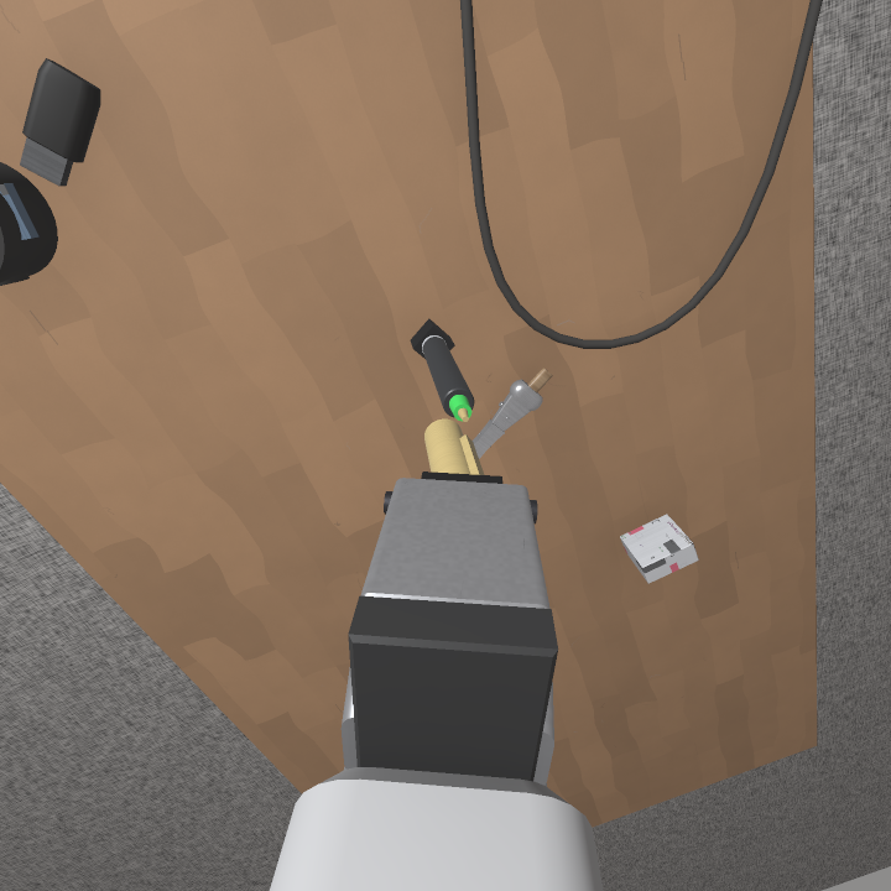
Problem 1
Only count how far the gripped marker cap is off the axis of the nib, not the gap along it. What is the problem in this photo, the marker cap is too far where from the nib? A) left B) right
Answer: A
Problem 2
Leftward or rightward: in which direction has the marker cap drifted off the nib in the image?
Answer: Leftward
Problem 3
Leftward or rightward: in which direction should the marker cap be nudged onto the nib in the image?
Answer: Rightward
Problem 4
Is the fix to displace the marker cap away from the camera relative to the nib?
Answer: Yes
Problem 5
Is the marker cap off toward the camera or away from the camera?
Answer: toward the camera
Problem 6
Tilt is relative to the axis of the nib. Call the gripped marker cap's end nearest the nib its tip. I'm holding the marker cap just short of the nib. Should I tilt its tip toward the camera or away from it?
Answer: Away from the camera.
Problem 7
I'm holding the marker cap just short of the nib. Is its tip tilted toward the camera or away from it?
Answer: Toward the camera.
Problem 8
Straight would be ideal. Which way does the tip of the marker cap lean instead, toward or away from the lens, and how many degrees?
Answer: Toward the lens, 5°
